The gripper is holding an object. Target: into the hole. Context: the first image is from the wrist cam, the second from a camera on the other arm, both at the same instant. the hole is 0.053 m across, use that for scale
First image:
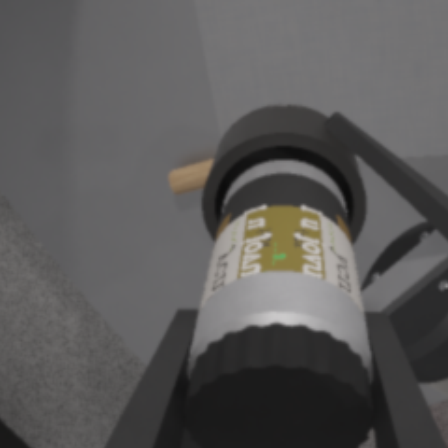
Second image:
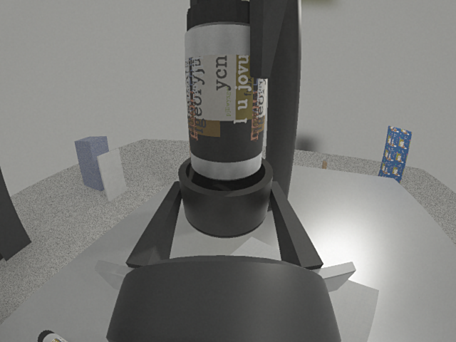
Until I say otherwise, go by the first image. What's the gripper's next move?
It's lined up and straight, so guide it straight in.
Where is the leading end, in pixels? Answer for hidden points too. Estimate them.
(284, 213)
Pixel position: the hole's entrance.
(284, 210)
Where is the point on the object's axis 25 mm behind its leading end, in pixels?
(283, 251)
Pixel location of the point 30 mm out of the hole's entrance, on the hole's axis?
(282, 256)
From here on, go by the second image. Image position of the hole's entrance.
(225, 167)
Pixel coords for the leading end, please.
(226, 163)
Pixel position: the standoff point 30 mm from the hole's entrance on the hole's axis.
(225, 123)
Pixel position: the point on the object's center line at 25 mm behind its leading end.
(226, 126)
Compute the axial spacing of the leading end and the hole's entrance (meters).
0.0030
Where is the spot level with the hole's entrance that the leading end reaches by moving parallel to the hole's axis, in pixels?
(226, 167)
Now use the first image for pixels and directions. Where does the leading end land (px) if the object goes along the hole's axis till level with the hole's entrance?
(284, 209)
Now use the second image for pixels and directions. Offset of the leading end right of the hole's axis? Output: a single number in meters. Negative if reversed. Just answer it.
0.0004
